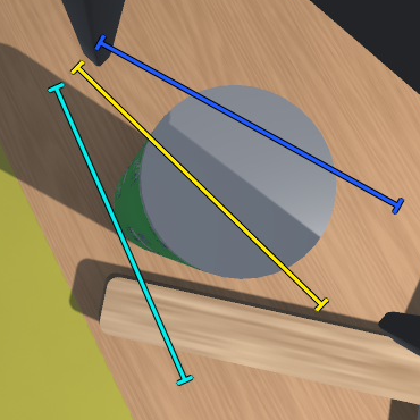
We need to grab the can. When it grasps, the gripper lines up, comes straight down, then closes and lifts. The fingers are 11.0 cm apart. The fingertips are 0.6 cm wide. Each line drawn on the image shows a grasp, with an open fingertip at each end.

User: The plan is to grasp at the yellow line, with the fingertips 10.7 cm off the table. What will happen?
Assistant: It's held firmly, and lifts cleanly.
